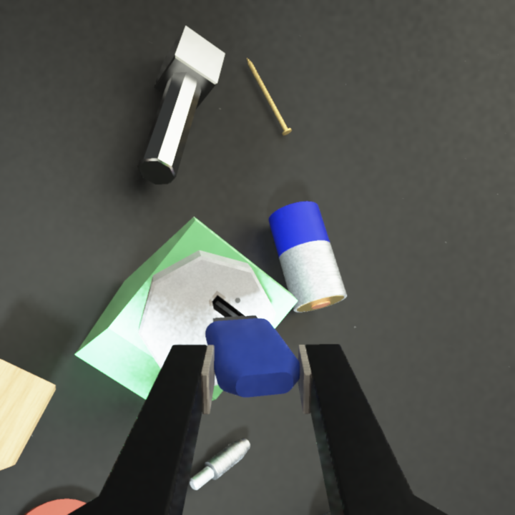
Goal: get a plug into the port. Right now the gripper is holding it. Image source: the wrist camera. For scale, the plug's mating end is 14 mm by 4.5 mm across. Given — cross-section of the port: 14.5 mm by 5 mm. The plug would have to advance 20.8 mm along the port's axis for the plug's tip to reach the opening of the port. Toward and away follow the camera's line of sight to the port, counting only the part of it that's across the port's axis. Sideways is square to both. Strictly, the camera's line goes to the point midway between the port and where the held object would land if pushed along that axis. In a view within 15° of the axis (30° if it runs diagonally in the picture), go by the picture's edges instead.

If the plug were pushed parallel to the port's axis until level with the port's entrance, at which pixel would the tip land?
(226, 303)

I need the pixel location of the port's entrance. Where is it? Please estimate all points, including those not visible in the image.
(228, 311)

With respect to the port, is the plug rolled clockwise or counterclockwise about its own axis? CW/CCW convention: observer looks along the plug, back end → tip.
counterclockwise

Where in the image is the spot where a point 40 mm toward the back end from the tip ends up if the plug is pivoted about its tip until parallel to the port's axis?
(258, 380)

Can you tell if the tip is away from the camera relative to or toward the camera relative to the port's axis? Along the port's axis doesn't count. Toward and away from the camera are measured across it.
toward

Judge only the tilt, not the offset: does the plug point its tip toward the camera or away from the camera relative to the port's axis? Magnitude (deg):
away, 3 degrees

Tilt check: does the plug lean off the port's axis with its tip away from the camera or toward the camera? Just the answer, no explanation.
away

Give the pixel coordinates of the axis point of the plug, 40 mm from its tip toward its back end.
(258, 372)

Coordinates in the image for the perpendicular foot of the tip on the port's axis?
(237, 332)
